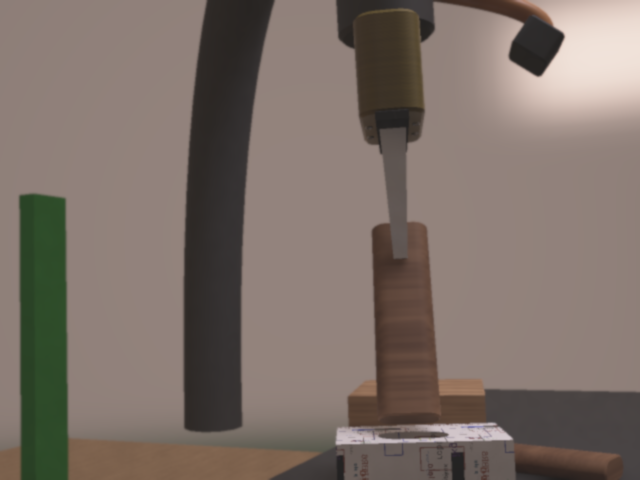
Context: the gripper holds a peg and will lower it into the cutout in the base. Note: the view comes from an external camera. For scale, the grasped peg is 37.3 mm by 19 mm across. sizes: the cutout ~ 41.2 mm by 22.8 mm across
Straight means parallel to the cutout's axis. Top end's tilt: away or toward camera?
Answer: away
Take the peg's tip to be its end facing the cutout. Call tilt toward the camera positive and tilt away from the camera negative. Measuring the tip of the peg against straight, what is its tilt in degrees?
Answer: +27°
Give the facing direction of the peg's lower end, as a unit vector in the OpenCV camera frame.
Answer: [-0.01, 0.86, -0.51]
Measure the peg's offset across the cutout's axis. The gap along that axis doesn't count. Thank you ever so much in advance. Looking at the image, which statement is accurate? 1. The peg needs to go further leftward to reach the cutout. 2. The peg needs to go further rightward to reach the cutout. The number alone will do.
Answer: 2
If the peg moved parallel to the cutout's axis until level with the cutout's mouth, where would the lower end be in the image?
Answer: (409, 433)
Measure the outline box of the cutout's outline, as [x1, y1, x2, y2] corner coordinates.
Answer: [378, 431, 448, 439]
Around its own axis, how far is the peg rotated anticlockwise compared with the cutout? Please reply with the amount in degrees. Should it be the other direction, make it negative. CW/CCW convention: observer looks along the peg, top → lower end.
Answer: -4
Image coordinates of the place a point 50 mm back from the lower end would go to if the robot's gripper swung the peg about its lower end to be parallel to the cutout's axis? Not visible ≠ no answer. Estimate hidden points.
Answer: (405, 334)
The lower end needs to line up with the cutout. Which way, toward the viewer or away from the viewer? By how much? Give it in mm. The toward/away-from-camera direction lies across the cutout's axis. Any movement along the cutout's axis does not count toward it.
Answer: Hard to tell from this view: somewhere between 16 mm toward and 2 mm toward. I'd look again from closer, or from another side.
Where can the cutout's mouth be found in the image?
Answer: (413, 435)
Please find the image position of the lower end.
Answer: (409, 419)
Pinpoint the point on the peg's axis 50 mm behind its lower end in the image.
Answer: (405, 341)
